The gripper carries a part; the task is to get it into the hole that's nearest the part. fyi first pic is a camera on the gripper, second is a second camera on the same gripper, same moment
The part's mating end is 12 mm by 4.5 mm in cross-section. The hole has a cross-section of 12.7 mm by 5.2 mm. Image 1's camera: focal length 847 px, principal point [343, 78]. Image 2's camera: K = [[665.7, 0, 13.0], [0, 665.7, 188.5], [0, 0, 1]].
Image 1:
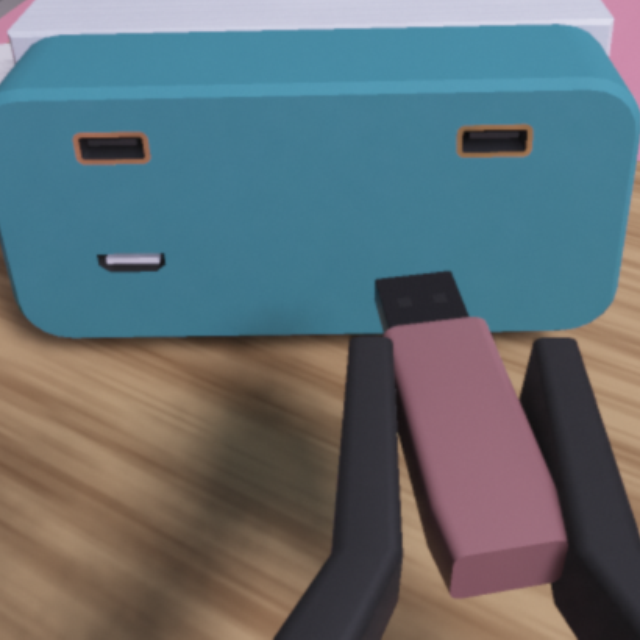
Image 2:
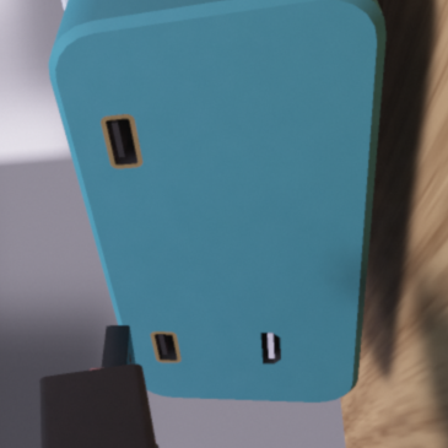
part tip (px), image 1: [412, 284]
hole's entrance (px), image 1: [494, 141]
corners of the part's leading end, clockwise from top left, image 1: [374, 277], [451, 269], [449, 291], [373, 299]
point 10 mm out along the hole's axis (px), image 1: [502, 169]
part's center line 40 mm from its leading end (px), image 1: [495, 530]
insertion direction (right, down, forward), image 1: [0.01, -0.45, 0.89]
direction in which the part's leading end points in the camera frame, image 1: [-0.17, -0.49, 0.86]
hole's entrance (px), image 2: [122, 142]
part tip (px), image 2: [121, 347]
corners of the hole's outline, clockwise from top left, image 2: [105, 120], [129, 117], [138, 163], [115, 165]
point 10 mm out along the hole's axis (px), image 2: [117, 171]
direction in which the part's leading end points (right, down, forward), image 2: [0.20, -0.52, 0.83]
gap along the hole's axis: 41 mm
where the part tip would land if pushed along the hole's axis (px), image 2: [137, 204]
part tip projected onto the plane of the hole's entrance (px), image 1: [398, 144]

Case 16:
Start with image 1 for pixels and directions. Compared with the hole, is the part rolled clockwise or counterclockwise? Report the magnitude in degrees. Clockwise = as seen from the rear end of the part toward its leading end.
clockwise, 2°

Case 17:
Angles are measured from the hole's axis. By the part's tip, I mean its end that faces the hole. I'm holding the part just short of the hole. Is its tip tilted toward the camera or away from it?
Toward the camera.

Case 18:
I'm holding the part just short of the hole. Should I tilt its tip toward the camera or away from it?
Away from the camera.

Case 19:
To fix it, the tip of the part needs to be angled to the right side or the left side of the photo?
It needs to be angled to the right side.

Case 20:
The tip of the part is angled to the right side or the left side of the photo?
It is angled to the left side.

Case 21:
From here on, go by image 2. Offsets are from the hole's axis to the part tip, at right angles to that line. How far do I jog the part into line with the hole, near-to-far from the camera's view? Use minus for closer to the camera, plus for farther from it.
-18 mm
